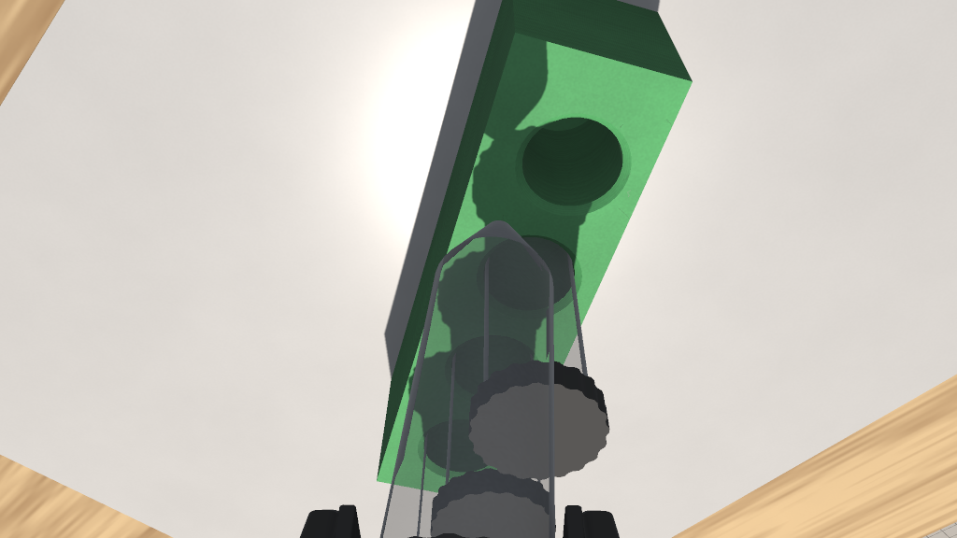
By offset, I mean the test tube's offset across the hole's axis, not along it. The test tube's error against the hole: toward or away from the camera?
Away

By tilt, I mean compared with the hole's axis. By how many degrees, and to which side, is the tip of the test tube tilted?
3° to the right

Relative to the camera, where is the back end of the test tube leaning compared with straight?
Toward the camera

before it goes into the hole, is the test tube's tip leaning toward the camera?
no

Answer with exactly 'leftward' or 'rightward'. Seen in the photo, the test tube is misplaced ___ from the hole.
leftward
